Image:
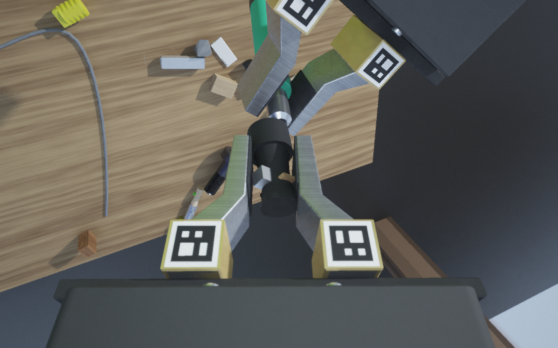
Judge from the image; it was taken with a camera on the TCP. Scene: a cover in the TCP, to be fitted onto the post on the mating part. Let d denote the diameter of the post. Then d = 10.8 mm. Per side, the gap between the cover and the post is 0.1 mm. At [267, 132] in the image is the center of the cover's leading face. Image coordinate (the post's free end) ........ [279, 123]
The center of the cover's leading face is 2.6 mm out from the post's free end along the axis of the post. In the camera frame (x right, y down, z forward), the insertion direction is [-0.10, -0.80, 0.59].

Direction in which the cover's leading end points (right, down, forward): [-0.14, -0.80, 0.59]
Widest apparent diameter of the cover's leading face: 41 px
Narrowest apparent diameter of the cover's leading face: 28 px
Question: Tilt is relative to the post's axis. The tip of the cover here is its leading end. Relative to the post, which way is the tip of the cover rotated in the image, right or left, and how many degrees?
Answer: Left, 2 degrees
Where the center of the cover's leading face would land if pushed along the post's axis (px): [267, 127]
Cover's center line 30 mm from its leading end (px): [277, 187]
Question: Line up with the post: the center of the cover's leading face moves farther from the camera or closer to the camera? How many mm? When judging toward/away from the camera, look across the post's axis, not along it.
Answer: Closer, 1.5 mm
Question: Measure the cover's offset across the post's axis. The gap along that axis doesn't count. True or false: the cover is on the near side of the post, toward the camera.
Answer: False
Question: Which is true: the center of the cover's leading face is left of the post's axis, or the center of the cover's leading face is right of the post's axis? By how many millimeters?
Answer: Left, 5.8 mm
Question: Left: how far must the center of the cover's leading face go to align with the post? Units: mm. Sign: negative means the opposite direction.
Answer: -5.8
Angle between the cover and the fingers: 8 degrees
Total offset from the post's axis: 6.0 mm
